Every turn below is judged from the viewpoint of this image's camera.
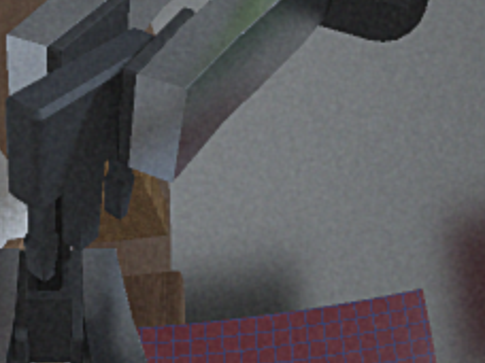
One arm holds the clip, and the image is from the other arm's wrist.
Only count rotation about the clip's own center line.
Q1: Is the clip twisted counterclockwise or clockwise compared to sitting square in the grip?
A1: Clockwise

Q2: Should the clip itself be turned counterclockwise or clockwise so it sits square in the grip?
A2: Counterclockwise
